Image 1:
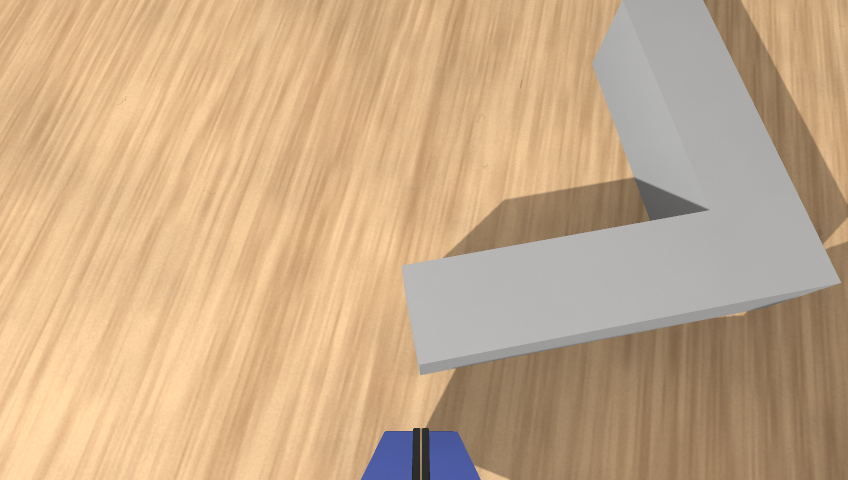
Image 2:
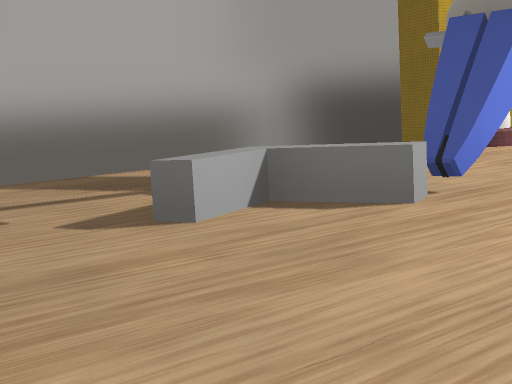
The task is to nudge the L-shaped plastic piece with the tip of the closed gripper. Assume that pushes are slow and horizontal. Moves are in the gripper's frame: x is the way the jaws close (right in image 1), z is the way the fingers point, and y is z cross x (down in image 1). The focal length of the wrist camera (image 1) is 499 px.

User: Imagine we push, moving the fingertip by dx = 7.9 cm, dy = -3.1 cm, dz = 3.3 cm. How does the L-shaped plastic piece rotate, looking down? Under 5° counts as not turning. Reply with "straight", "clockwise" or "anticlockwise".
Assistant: straight

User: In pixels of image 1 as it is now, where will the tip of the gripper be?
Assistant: [679, 288]
